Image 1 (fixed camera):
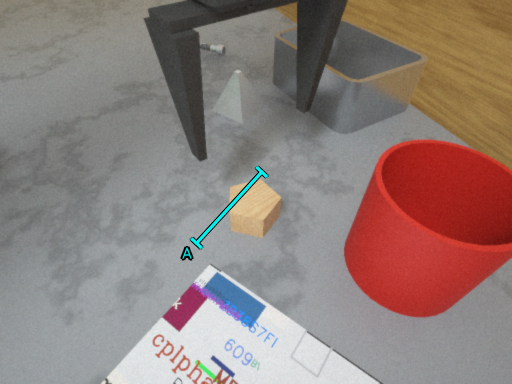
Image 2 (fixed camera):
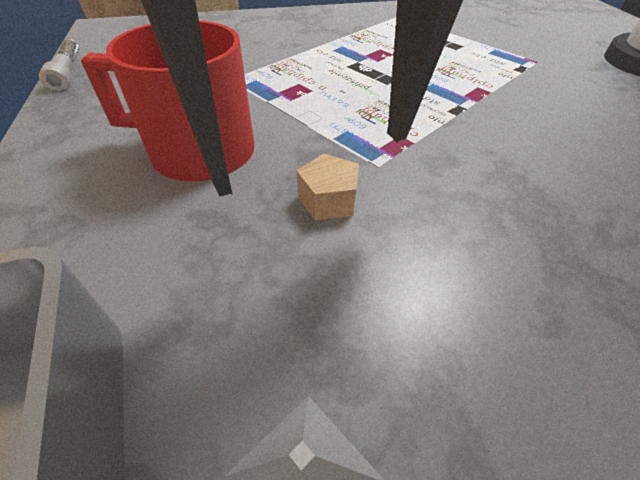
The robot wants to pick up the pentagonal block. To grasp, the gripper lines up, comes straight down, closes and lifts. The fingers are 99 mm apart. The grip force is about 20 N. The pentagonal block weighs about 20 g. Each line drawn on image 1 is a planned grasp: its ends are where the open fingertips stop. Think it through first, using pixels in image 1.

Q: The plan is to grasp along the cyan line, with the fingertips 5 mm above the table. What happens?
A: Open fingertips: (196, 243) and (261, 171)
Way in: clear.
The fingers overlap it by 20 mm from their tips.
They meet a corner or a slope.
That's too steep for friction to hold.
Answer: It slips out as the fingers close.
